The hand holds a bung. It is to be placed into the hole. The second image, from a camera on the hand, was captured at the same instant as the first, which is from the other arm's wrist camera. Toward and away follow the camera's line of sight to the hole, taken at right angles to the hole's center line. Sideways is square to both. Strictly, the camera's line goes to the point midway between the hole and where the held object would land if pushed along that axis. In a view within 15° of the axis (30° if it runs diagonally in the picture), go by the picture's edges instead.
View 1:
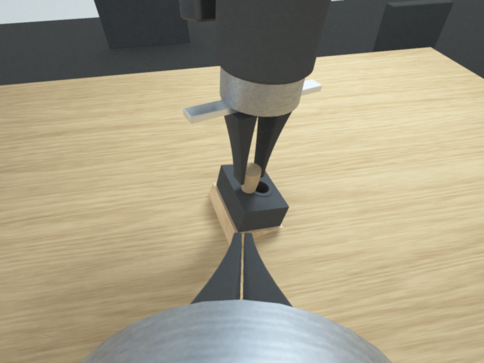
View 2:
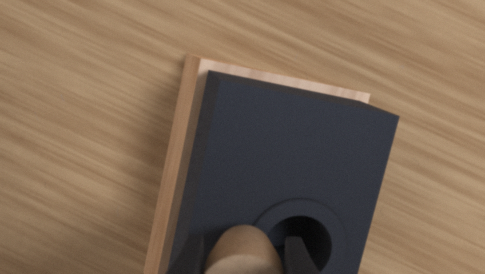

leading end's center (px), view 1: (248,188)
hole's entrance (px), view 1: (260,186)
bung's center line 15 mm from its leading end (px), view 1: (250,177)
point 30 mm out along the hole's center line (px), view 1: (268,164)
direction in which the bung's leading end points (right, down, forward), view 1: [-0.08, 0.72, 0.69]
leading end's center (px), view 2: (244,251)
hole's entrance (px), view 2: (297,249)
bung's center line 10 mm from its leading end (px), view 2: (243,266)
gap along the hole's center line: 1.4 mm
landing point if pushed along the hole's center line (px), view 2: (243,248)
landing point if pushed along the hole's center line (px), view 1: (248,189)
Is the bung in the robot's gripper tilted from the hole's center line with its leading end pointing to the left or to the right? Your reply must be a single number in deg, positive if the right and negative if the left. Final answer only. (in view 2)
9
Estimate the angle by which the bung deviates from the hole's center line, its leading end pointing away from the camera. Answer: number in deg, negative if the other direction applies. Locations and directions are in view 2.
5
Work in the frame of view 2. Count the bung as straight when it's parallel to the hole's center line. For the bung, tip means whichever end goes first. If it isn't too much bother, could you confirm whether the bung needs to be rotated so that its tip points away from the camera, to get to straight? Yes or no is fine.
No
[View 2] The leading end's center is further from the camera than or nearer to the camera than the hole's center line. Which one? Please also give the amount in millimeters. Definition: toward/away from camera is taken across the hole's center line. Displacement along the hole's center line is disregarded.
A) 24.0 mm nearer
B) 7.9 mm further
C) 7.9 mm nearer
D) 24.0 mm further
C
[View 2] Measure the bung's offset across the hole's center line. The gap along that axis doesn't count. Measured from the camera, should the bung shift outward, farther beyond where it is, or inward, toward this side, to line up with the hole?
Outward
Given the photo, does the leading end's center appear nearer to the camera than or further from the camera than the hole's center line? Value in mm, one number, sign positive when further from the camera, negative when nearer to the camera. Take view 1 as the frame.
-10.5
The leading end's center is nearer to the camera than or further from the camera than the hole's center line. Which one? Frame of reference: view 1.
nearer
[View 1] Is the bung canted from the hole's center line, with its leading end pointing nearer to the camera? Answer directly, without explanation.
no
